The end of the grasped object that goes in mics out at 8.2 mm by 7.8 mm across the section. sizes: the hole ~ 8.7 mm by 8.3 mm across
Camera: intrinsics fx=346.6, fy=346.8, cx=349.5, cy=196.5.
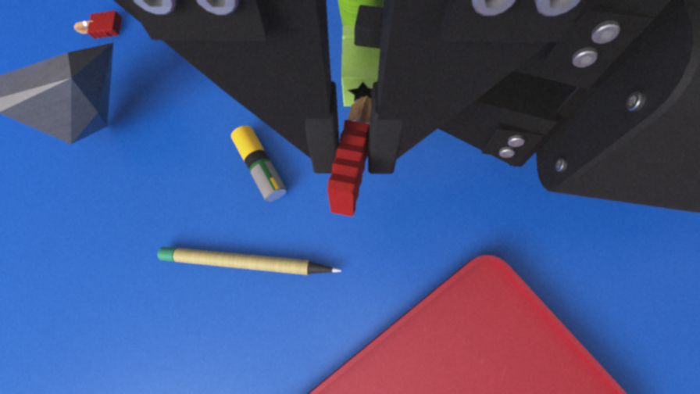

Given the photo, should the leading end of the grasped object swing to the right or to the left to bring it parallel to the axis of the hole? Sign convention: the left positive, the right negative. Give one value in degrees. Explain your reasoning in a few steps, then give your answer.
Leading end at (366, 99)
30 mm back along its center line: (346, 182)
If it were straight, that would be at (367, 184)
The difference has a component of 21.5 px to the left
At about 3.55 px/mm, that's 21.5 / 3.55 = 6.1 mm
Its rear end leans asin(6.1 / 30) = 12° that way, so its leading end points to the right
Answer: 12
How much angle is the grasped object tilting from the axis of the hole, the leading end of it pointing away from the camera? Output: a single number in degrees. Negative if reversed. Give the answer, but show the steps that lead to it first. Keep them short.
Leading end at (366, 99)
30 mm back along its center line: (346, 182)
If it were straight, that would be at (367, 184)
The difference has a component of 0.3 px further from the camera
At about 1.57 px/mm, that's 0.3 / 1.57 = 0.2 mm
Its rear end leans asin(0.2 / 30) = 0° that way
Answer: 0
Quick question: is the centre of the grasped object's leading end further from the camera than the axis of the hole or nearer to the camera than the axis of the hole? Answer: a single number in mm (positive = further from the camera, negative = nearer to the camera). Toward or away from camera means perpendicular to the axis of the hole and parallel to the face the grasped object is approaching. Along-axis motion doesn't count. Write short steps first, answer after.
Leading end at (366, 99), hole at (363, 93)
Gap along the axis ≈ 3.0 mm
Pushed straight in, it lands at (366, 91)
Its miss has a component of 1.7 px nearer to the camera
Scale that way ≈ 2.13 px/mm
Offset = 1.7 / 2.13 = 0.8 mm
Answer: -0.8
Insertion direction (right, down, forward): [0.01, -0.91, 0.41]
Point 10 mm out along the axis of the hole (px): (363, 118)
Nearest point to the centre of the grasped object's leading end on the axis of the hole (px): (363, 100)
